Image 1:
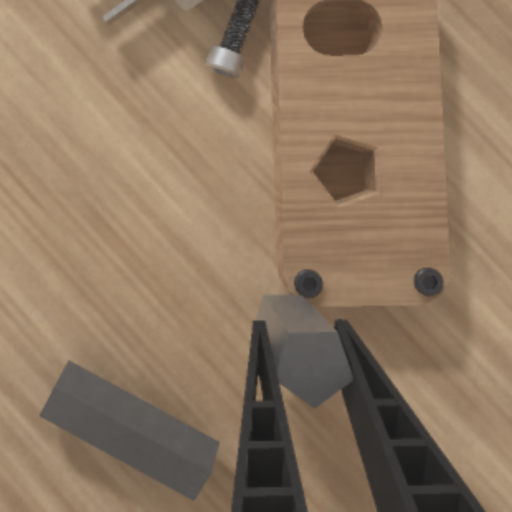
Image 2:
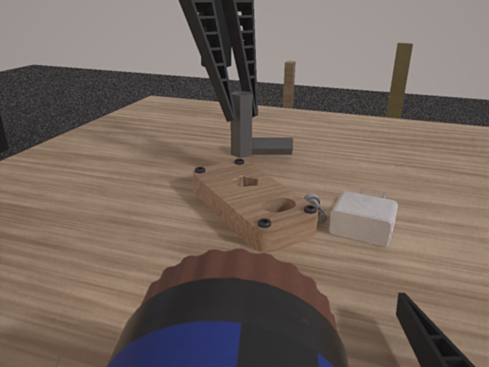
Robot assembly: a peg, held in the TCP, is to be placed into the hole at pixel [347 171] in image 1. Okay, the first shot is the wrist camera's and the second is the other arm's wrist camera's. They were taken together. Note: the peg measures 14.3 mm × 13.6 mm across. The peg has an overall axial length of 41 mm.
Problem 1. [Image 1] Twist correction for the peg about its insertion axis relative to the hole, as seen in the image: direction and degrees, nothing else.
clockwise 18°
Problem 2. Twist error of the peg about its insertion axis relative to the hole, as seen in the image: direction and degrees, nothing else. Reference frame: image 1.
counterclockwise 18°
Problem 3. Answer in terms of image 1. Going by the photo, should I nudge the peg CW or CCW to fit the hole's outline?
Nudge it 18° CW.
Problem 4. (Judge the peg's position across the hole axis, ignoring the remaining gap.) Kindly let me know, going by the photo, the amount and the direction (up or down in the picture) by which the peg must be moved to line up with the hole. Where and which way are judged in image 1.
Up, 35.0 mm
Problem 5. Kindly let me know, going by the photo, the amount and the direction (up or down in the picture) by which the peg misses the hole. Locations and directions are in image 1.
Down, 35.0 mm
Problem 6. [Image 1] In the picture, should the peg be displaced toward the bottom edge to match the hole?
No
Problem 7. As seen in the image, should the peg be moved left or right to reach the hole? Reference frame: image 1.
Right
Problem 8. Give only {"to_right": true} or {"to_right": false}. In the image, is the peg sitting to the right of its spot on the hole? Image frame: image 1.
{"to_right": false}
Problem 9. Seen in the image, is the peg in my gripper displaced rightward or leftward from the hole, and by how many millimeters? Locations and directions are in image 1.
Leftward, 16.5 mm
